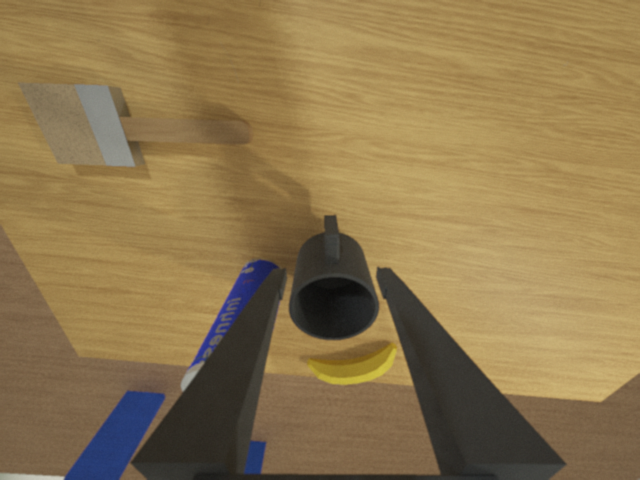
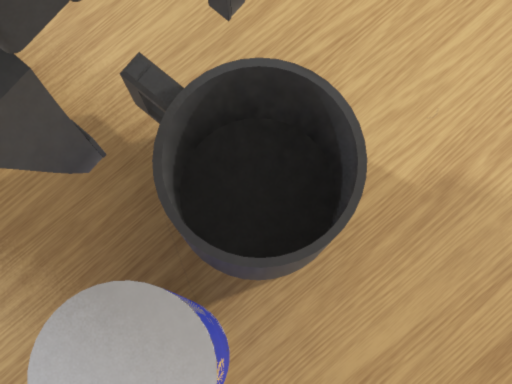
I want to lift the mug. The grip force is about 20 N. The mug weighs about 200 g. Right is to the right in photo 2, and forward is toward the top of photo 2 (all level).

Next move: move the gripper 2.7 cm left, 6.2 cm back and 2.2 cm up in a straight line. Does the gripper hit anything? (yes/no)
no
